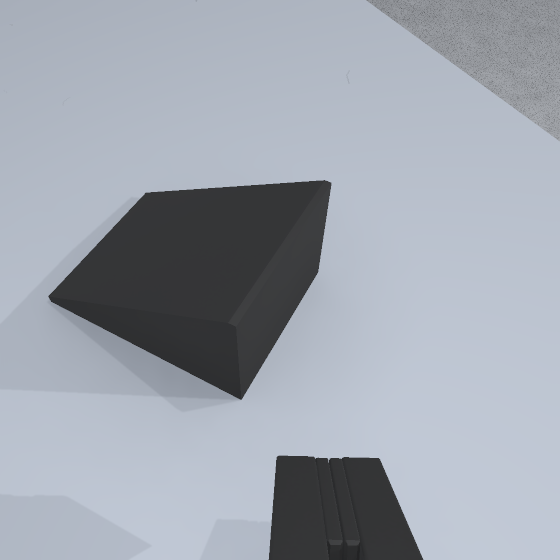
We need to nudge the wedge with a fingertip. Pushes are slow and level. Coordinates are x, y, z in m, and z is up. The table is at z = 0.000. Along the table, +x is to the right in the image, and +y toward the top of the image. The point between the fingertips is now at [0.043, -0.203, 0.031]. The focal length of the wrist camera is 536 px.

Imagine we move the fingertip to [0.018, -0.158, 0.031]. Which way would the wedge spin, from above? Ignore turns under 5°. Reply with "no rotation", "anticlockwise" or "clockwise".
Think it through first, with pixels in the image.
The push goes from [326, 492] to [218, 298].
In the image, it goes mostly up.
The center of mass is at [211, 273]. Projected to the push's height, it's at [206, 235].
The push's line passes left of the center of mass.
Pushing up, left of the center of mass, turns it clockwise.
Answer: clockwise

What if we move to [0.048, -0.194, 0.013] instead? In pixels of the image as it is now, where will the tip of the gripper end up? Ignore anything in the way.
[340, 473]

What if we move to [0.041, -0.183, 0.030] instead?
[314, 399]

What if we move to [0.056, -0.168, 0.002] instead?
[355, 386]

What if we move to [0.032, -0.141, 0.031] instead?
[273, 244]
